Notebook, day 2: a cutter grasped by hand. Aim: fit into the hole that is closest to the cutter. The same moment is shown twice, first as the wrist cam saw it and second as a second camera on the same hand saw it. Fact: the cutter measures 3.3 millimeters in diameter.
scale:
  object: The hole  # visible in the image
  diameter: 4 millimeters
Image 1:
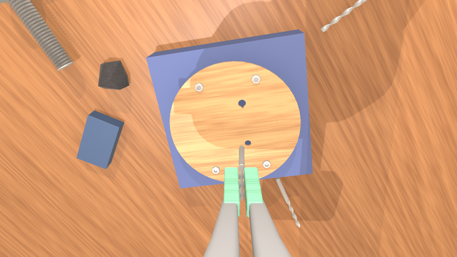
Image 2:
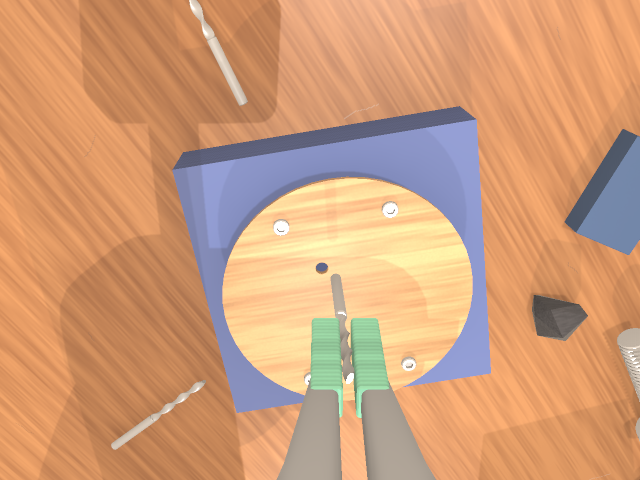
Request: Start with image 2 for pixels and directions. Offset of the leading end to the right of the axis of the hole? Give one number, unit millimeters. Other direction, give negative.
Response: 3.9

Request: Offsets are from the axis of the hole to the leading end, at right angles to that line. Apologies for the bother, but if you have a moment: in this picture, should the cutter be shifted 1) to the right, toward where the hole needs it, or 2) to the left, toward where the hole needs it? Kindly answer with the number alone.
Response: 2

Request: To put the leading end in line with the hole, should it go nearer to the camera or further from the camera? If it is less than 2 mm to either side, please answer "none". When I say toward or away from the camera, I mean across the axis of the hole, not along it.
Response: none
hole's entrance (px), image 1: x=247, y=143
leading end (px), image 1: x=241, y=147
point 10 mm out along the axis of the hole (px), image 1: x=248, y=150
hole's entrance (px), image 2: x=321, y=268
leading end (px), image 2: x=335, y=277
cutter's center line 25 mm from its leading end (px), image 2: x=341, y=319
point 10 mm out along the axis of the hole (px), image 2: x=323, y=282
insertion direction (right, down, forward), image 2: [-0.04, -0.40, 0.92]
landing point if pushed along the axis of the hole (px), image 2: x=334, y=268
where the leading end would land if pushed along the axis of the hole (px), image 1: x=241, y=143
